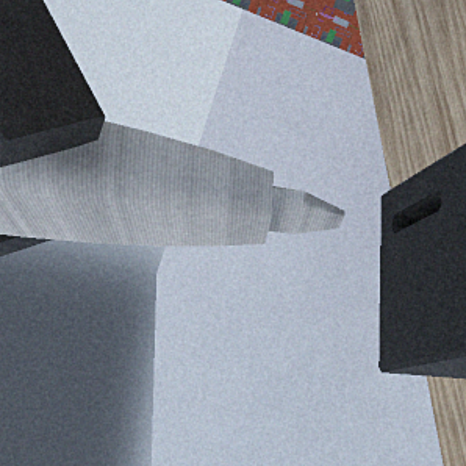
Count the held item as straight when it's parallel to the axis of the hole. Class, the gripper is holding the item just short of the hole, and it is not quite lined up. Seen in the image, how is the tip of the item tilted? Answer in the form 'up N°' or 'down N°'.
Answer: up 2°

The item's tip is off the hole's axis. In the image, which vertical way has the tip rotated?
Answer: Up

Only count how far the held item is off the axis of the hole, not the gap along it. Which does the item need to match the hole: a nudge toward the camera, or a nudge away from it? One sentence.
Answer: It needs a nudge toward the camera.

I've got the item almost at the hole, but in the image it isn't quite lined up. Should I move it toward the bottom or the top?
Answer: top

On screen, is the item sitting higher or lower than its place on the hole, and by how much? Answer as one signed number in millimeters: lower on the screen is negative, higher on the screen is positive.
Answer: -2.5 mm

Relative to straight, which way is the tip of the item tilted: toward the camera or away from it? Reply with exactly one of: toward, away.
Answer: toward
